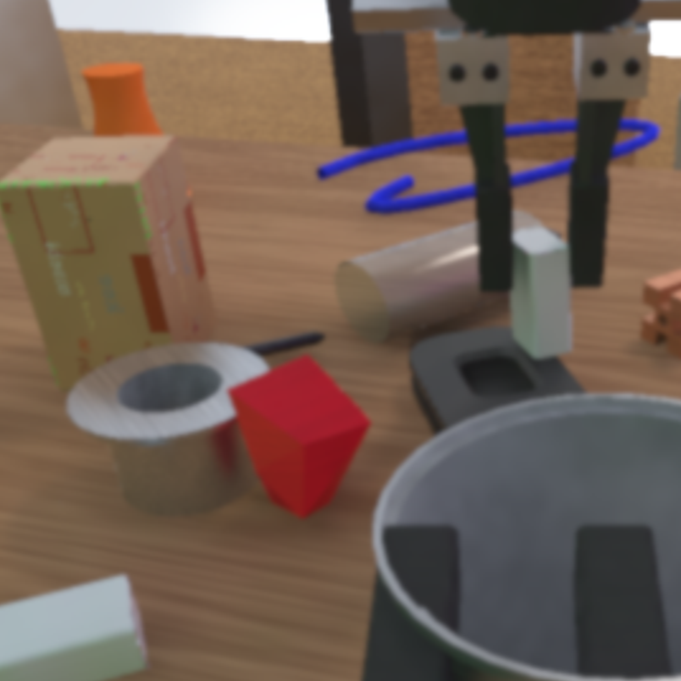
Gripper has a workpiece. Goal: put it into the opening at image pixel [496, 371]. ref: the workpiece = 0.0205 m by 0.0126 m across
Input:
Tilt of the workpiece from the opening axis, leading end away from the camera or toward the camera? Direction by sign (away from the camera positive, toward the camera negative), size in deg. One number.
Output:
-2.6
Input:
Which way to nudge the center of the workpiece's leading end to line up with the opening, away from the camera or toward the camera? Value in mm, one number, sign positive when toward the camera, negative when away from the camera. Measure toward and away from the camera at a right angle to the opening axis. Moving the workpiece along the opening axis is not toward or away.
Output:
15.7
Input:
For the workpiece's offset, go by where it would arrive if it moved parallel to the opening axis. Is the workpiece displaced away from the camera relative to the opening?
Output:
Yes
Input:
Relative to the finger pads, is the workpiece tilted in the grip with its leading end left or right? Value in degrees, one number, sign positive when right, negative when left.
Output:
1.9
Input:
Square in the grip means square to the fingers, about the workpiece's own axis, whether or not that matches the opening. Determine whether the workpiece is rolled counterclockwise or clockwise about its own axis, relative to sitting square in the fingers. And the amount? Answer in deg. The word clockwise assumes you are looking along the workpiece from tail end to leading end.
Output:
Counterclockwise, 18.4°
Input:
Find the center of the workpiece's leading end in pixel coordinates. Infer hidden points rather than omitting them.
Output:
(542, 343)
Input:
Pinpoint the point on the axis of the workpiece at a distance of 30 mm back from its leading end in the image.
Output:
(537, 248)
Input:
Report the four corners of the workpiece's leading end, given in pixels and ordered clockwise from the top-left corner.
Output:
(511, 335), (548, 327), (574, 351), (535, 360)
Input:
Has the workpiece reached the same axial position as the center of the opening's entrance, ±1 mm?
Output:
Yes
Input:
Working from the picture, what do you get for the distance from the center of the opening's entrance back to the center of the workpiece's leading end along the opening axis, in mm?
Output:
0.8 mm
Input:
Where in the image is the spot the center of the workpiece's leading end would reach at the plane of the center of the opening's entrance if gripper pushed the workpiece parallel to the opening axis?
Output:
(542, 345)
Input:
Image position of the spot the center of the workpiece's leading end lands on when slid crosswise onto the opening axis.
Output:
(496, 368)
